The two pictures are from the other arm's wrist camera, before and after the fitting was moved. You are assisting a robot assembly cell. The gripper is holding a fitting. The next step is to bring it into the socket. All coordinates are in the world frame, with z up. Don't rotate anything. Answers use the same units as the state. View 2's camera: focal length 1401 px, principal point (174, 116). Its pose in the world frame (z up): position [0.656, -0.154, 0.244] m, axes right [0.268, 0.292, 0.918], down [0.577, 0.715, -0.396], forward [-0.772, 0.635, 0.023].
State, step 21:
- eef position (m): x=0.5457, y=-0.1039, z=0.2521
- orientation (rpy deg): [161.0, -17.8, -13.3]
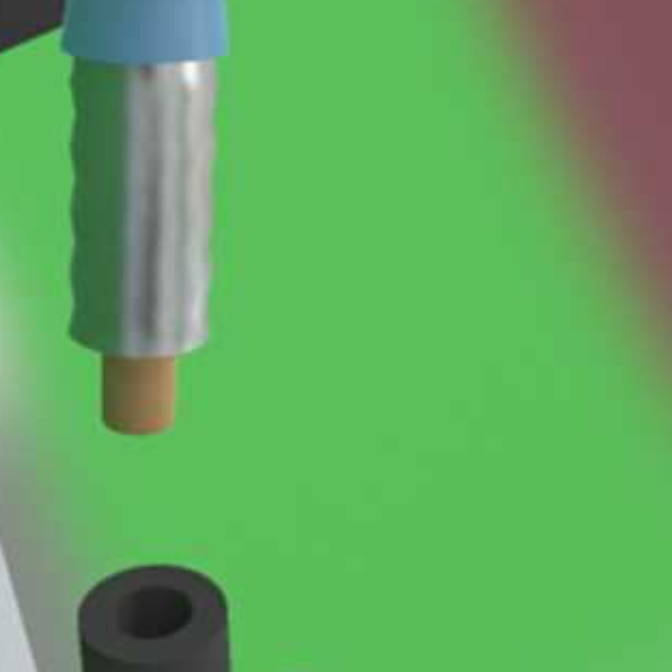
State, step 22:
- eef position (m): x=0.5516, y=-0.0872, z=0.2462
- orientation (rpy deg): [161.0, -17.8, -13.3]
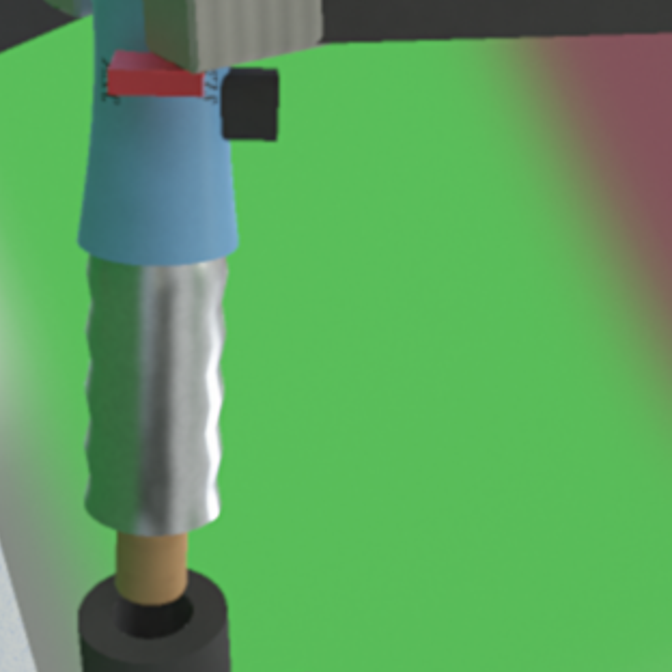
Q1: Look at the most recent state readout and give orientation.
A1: [161.0, -17.8, -13.3]
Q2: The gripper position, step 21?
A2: x=0.5457, y=-0.1039, z=0.2521
